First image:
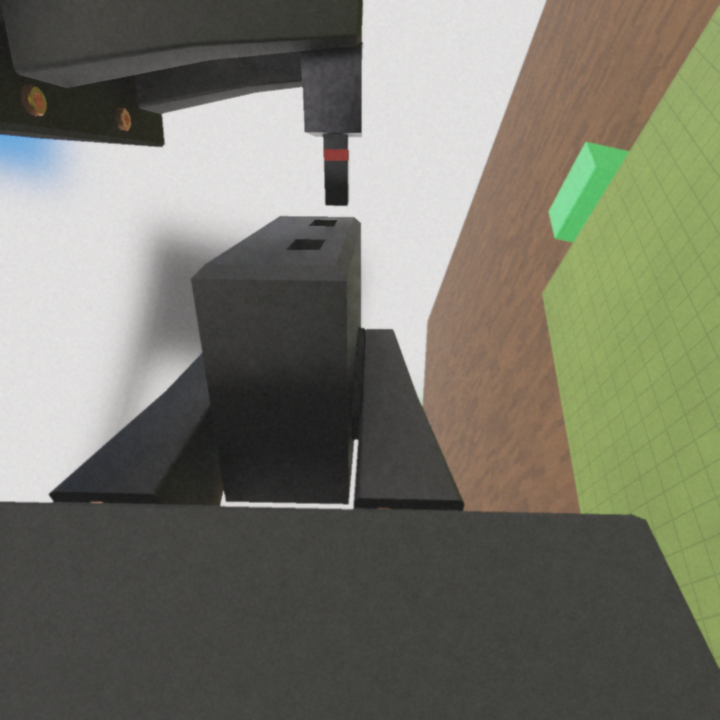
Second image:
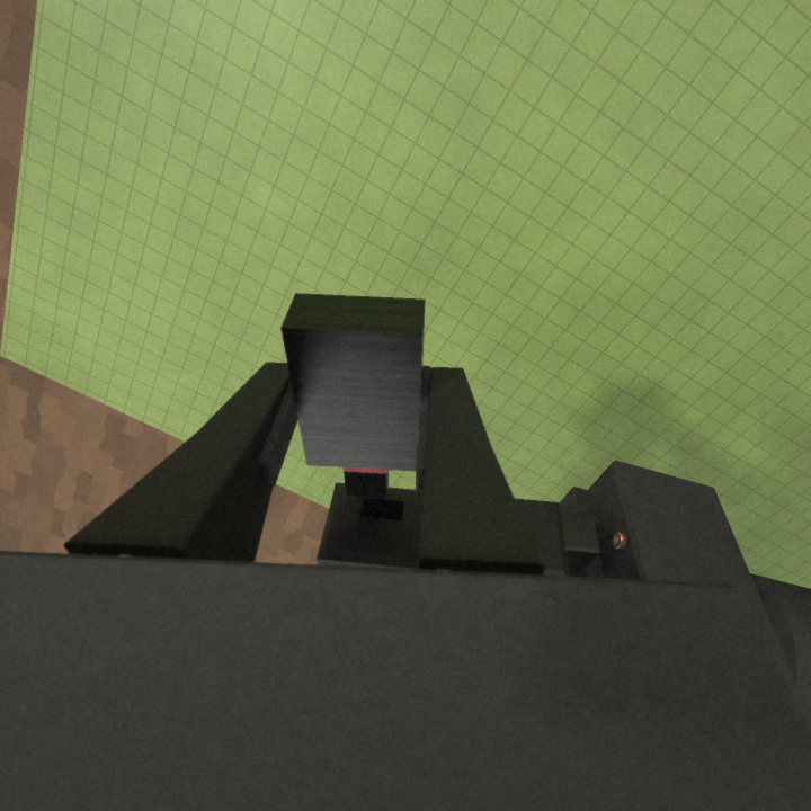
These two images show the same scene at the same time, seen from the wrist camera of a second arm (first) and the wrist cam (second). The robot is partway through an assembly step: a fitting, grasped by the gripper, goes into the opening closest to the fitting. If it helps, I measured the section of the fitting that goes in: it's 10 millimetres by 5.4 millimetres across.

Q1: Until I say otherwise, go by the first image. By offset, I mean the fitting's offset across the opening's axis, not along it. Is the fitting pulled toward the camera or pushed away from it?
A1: pushed
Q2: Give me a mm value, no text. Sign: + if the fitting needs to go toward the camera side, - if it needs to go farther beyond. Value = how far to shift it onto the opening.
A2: 4
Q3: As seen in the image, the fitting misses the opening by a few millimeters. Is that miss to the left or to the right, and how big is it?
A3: To the right, 3 mm
